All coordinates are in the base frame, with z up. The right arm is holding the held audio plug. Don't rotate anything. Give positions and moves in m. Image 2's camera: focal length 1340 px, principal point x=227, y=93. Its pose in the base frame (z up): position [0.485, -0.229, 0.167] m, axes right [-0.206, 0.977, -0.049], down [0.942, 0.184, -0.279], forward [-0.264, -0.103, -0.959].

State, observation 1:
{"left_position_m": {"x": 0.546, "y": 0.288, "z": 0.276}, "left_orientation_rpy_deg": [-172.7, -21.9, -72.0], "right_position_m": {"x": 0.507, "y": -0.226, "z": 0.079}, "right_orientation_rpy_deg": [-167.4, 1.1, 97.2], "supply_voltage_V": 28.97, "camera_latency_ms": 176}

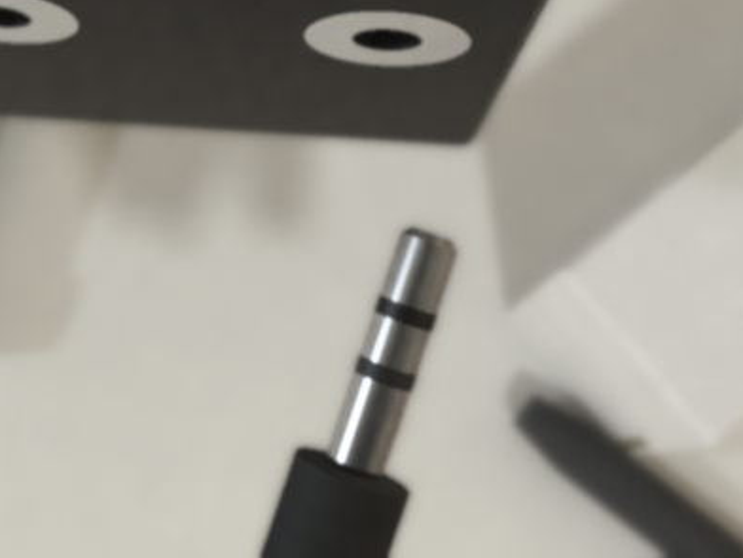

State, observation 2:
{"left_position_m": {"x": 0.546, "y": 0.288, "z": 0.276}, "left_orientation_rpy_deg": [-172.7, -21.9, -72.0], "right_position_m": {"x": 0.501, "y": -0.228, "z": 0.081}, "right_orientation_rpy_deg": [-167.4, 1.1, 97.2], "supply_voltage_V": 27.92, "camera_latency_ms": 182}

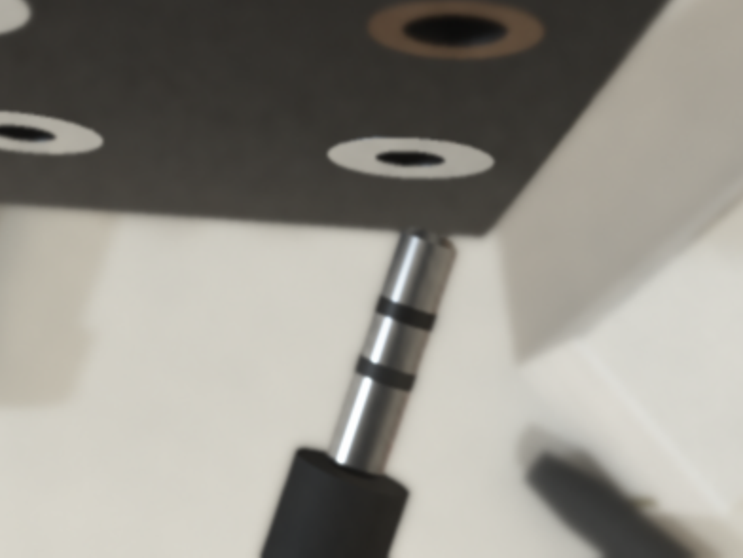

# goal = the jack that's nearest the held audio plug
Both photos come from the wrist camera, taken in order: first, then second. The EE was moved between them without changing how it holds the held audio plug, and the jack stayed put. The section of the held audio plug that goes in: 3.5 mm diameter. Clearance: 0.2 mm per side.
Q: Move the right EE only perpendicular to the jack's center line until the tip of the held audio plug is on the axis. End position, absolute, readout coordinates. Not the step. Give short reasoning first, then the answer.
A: Now at {"x": 0.501, "y": -0.228, "z": 0.081}
Move by {"x": 0.000, "y": -0.002, "z": 0.001}
x: 0.501 + 0.000 = 0.501
y: -0.228 - 0.002 = -0.230
z: 0.081 + 0.001 = 0.082
So: {"x": 0.501, "y": -0.230, "z": 0.082}
